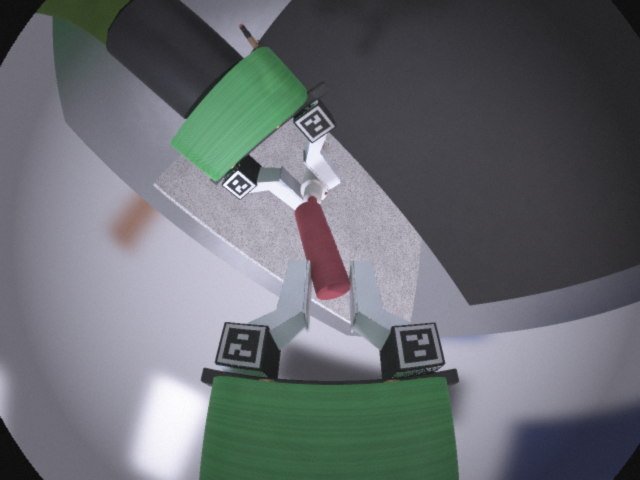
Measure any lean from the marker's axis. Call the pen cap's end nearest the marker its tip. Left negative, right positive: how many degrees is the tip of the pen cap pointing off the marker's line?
-18.3°

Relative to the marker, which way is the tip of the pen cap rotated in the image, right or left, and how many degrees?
Left, 18.3 degrees

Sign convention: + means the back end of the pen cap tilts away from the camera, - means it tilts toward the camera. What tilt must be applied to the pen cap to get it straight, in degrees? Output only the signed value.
-8.9

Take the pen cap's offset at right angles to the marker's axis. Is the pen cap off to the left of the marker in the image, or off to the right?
It's off to the left.

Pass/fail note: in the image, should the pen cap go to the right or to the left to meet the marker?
To the right

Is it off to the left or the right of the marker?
left
